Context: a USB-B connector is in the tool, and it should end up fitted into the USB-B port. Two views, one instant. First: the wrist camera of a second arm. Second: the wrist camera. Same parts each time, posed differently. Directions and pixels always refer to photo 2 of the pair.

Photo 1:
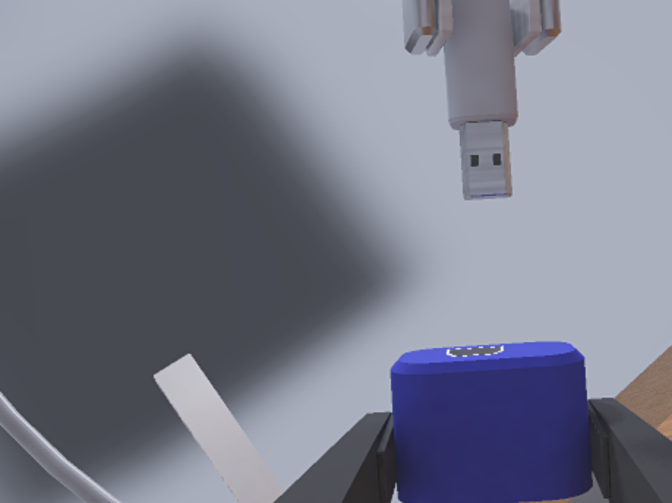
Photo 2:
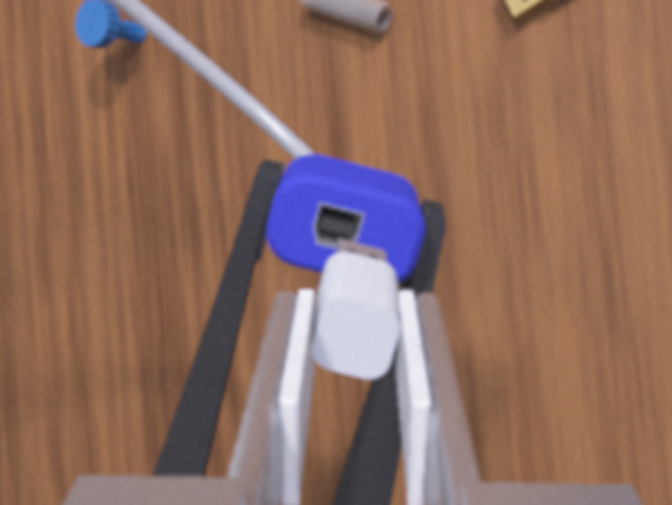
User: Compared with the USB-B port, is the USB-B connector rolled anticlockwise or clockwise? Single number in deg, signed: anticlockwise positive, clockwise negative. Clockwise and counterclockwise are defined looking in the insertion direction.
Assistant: 0
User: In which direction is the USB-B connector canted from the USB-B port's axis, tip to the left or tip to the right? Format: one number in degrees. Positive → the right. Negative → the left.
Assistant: 0
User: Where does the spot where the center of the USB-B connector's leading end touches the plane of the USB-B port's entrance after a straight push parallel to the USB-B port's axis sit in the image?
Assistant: [357, 223]
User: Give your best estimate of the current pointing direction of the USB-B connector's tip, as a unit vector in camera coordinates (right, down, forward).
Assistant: [0.02, -0.28, 0.96]

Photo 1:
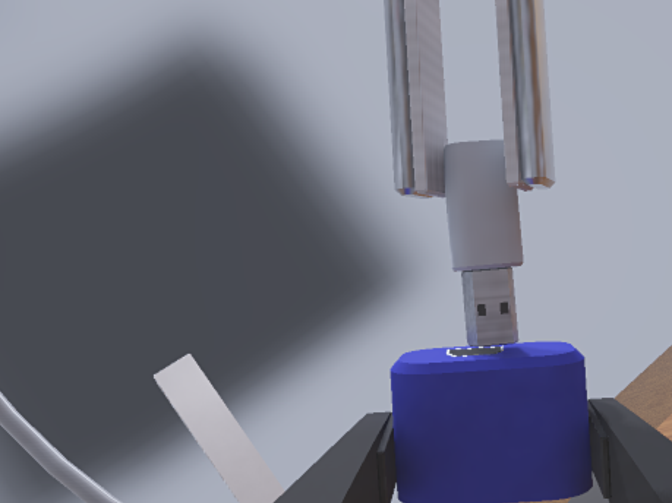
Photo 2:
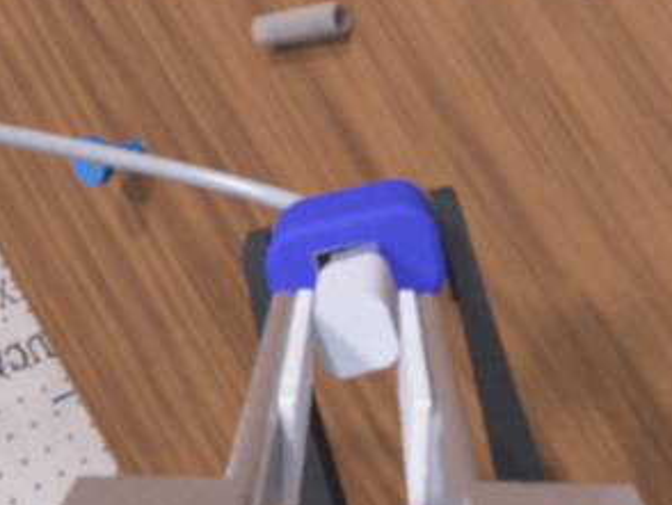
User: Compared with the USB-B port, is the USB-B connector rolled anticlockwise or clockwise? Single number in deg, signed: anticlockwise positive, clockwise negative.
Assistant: 5
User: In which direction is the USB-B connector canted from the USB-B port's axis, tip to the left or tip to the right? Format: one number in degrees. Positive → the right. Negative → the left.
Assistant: 2
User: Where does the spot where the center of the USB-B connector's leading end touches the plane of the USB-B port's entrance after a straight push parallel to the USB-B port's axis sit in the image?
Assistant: [361, 265]
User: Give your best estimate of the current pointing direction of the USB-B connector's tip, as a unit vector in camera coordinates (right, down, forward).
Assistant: [0.05, -0.25, 0.97]
